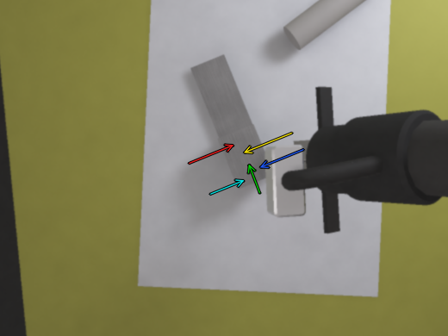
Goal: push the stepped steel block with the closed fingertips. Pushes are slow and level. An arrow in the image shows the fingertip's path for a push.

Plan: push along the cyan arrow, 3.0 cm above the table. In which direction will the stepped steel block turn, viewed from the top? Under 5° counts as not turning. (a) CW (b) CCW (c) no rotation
b

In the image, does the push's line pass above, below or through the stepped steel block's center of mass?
Below it

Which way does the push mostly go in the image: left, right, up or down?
right

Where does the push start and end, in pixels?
From [210, 194] to [243, 180]
